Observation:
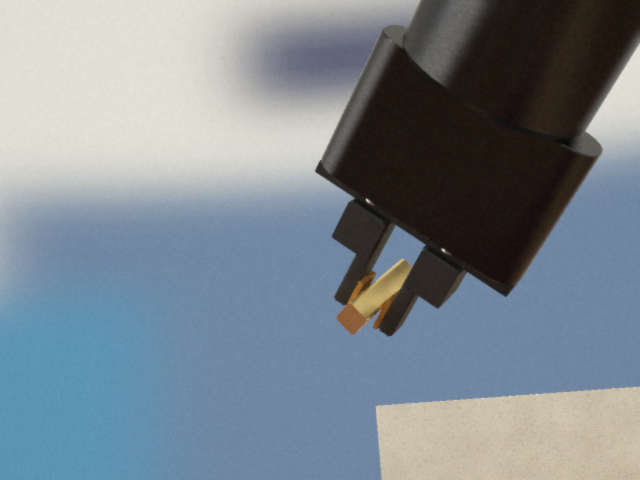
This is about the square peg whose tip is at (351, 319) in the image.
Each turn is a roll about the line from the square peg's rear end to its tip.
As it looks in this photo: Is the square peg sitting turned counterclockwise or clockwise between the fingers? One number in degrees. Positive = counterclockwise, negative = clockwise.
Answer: -14
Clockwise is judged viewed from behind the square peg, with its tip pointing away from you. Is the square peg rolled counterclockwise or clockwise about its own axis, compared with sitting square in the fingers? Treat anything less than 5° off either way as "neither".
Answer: Counterclockwise
